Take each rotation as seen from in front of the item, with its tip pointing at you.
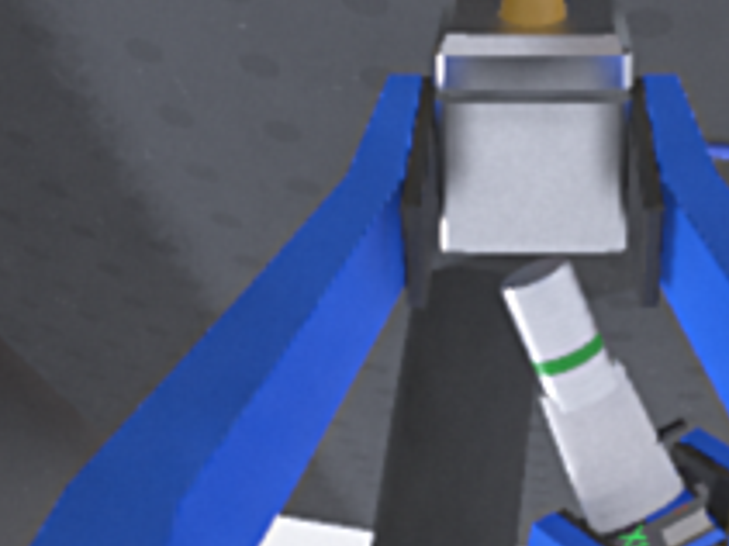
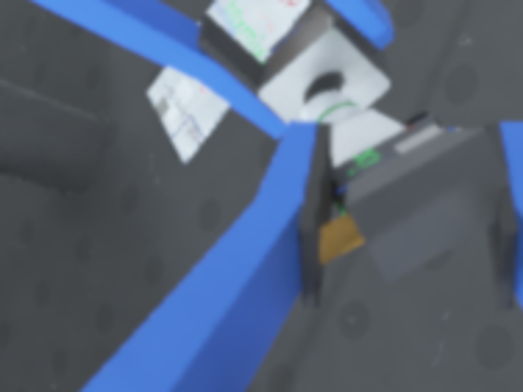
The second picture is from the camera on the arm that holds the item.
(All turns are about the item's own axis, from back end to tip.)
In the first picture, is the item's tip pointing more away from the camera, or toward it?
Toward
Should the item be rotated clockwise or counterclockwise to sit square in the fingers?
Counterclockwise
